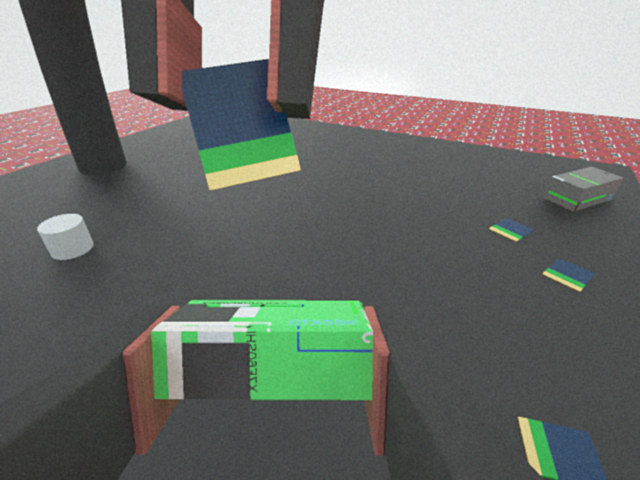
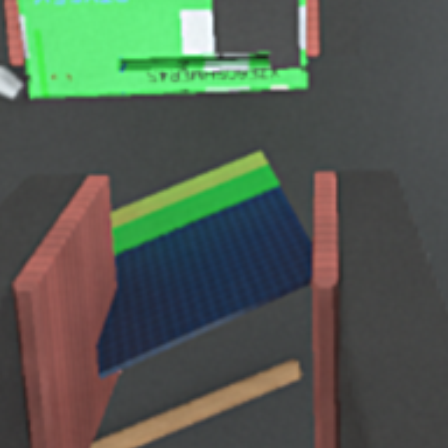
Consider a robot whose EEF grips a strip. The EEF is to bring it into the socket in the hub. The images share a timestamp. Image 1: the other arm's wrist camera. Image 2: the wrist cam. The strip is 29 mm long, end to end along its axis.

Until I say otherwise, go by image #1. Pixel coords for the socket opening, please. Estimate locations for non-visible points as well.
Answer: [255, 305]
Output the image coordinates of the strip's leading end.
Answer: [256, 179]
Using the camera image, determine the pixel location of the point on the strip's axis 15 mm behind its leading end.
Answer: [241, 122]
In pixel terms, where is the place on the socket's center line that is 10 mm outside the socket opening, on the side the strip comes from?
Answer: [254, 266]
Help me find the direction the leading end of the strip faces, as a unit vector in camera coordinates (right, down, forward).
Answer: [0.24, 0.96, 0.12]
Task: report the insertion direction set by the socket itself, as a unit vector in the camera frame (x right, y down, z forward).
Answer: [0.00, 1.00, 0.10]
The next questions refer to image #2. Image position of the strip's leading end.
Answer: [177, 189]
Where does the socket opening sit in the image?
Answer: [193, 63]
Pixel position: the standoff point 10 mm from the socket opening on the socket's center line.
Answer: [188, 85]
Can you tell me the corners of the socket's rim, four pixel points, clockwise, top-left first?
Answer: [116, 59], [268, 54], [269, 66], [118, 71]
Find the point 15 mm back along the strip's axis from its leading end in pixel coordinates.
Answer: [194, 248]
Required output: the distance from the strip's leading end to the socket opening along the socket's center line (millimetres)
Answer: 32.0 mm
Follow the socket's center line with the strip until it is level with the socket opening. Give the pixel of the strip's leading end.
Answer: [197, 94]
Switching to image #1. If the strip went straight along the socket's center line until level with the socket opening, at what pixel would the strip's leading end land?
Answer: [258, 299]
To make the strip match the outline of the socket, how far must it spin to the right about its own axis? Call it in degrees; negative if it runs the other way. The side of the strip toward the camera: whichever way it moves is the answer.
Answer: -15
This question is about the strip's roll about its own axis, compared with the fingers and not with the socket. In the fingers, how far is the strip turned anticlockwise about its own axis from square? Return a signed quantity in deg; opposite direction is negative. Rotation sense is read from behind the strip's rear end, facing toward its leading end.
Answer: 15
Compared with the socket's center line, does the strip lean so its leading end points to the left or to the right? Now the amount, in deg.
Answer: right, 14 degrees
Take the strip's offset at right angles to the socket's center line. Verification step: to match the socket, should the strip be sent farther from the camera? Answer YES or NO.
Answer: NO
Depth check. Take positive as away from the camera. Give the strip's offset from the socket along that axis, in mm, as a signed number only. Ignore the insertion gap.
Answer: +5.7
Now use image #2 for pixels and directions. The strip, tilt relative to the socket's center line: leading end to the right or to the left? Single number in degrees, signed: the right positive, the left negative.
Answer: -13
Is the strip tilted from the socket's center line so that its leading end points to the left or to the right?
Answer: left
